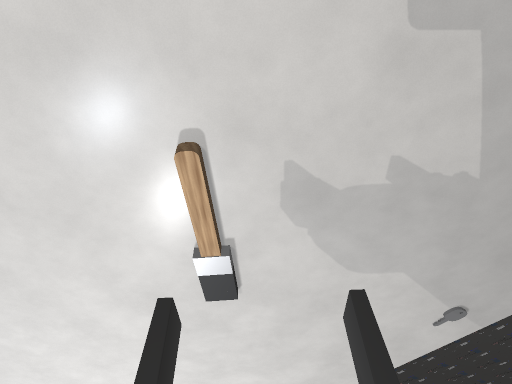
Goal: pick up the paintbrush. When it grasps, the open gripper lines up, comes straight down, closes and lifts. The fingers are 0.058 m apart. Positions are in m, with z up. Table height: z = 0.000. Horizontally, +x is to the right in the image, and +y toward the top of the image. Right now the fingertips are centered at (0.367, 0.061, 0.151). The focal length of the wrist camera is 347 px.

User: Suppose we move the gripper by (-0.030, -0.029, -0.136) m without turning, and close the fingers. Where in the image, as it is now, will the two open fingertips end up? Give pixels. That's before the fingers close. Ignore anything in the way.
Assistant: (169, 158) and (252, 155)

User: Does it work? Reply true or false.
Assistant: false

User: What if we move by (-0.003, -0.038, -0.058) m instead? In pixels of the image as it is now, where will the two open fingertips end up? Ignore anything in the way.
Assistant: (197, 254) and (304, 249)

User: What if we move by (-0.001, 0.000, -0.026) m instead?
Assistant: (184, 253) and (328, 247)

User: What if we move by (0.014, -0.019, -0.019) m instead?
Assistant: (222, 295) and (360, 289)

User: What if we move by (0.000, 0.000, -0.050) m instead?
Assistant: (193, 212) and (321, 207)

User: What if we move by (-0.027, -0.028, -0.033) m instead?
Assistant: (137, 282) and (261, 277)

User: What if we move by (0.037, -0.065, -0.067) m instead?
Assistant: (269, 269) and (363, 265)

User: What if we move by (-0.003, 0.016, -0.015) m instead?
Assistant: (168, 248) and (335, 241)

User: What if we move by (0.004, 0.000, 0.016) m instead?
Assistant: (183, 357) and (370, 349)
